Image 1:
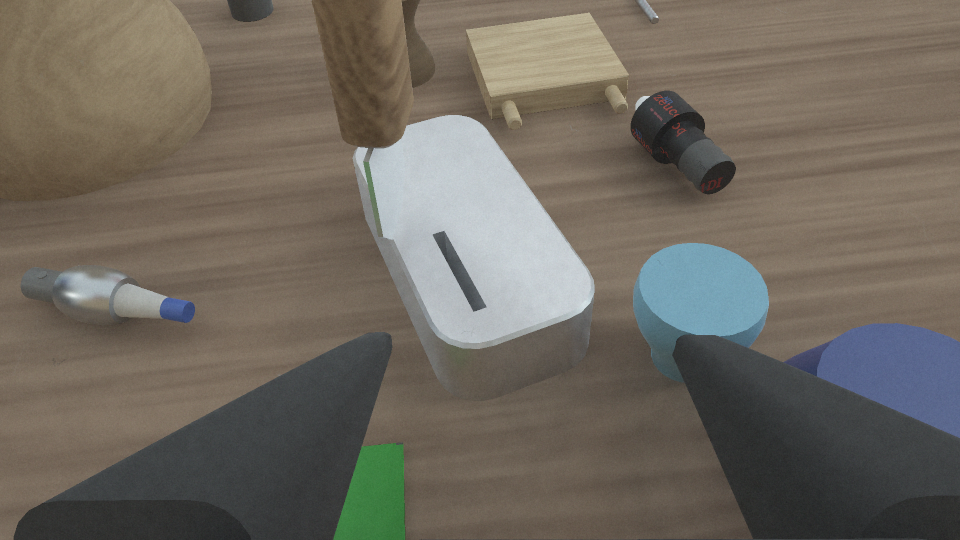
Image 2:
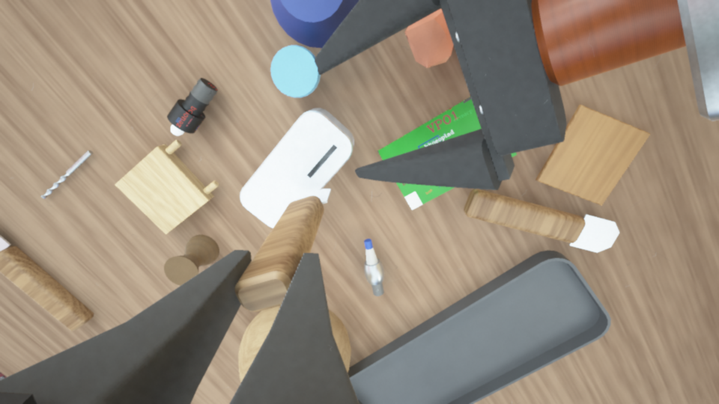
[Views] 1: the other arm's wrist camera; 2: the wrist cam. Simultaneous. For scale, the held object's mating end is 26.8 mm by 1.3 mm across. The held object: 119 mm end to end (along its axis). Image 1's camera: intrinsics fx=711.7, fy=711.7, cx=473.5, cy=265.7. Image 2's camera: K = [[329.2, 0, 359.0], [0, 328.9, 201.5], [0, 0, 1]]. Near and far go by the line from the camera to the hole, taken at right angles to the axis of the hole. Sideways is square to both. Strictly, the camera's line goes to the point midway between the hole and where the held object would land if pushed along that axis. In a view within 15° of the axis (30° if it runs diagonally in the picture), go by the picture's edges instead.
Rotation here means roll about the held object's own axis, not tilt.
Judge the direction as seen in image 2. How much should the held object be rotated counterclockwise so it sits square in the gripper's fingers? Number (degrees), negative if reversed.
-20
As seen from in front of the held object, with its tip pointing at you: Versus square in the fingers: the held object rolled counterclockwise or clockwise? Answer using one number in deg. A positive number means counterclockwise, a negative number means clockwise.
-20
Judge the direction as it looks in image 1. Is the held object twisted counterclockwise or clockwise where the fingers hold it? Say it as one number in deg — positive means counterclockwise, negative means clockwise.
20
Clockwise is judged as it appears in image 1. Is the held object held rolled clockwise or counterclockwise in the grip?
counterclockwise
